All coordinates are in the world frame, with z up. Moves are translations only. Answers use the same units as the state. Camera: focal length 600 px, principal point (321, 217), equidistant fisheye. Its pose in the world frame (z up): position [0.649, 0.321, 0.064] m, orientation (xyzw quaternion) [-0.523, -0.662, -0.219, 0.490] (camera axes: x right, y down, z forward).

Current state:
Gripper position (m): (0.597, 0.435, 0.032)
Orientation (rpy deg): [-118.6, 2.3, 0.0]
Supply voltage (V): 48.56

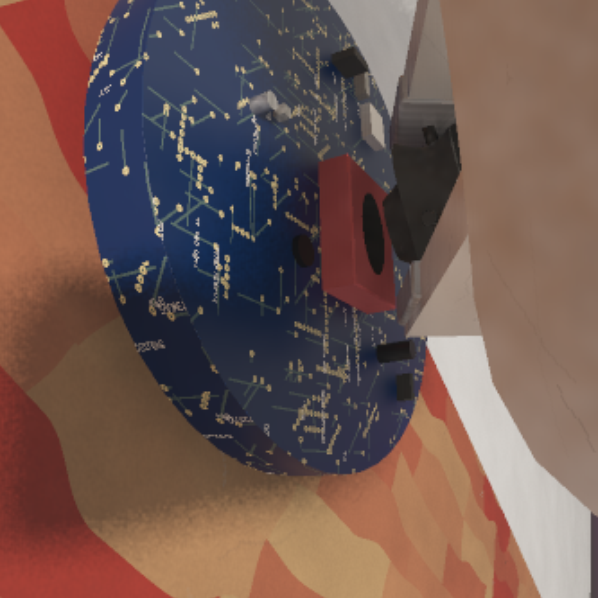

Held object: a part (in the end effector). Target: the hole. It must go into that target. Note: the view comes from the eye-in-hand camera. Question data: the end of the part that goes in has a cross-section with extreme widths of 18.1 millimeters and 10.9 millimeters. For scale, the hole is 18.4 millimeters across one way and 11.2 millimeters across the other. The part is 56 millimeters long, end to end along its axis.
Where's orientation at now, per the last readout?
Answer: [-118.6, 2.3, 0.0]
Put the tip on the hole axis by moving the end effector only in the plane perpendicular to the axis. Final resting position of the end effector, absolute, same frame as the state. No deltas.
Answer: (0.598, 0.433, 0.032)
